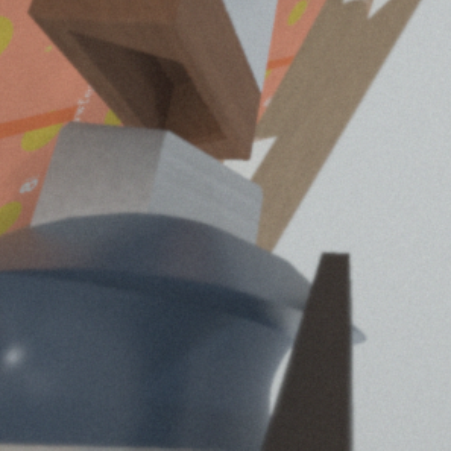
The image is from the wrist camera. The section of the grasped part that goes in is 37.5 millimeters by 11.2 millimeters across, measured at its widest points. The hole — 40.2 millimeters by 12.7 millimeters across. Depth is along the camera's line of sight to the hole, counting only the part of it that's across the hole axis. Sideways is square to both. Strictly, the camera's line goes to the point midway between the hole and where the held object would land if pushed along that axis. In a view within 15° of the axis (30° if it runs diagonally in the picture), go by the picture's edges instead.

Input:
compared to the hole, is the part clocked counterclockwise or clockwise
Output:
counterclockwise
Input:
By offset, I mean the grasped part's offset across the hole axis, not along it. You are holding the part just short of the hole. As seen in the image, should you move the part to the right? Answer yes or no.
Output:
No
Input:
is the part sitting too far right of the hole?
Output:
yes
